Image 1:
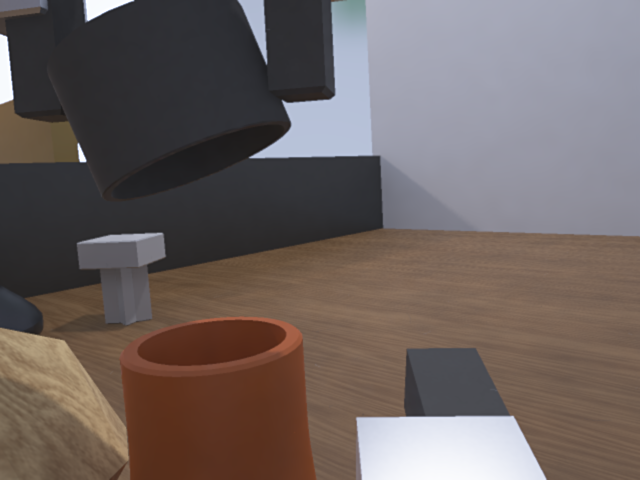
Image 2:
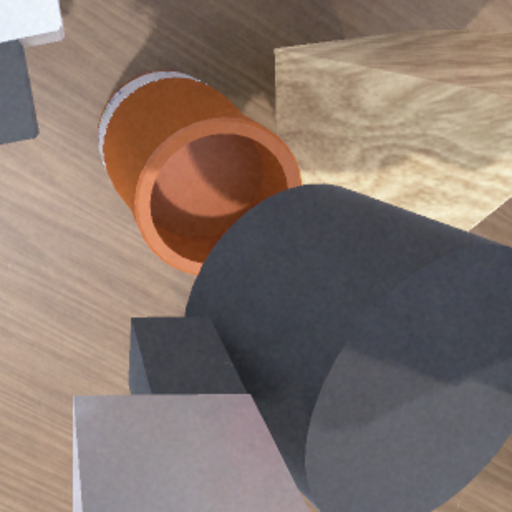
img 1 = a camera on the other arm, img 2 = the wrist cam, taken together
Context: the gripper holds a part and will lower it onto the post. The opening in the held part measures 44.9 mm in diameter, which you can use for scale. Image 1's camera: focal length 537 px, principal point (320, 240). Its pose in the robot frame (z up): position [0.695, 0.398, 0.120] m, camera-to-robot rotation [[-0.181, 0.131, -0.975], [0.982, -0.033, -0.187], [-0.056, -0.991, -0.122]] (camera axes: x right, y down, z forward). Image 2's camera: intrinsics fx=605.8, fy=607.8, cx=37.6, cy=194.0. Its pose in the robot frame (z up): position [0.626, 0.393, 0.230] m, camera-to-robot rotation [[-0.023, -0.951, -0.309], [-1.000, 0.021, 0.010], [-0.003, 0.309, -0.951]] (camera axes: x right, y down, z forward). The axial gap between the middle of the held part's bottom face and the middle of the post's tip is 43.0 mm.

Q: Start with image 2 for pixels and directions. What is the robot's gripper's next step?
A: Tilt the part's rear end 20 degrees left, pivoting on its leading end. Shift the part 0.0024 m left and 0.0065 m up in the image. Then slide it straight on.
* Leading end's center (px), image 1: (201, 163)
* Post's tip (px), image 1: (213, 339)
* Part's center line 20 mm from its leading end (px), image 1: (168, 88)
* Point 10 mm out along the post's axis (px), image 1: (210, 299)
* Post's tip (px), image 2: (218, 201)
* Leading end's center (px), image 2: (289, 303)
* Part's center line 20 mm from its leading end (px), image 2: (375, 358)
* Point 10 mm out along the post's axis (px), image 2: (230, 214)
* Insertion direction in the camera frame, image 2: [0.00, -0.31, 0.95]
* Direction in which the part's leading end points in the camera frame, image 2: [-0.34, -0.29, 0.89]
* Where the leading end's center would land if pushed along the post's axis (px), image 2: (225, 224)
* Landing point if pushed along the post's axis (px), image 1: (215, 331)
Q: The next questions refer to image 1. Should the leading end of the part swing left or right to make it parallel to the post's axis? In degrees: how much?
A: 18 degrees left
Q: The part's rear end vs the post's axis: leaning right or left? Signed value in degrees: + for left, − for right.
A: 18
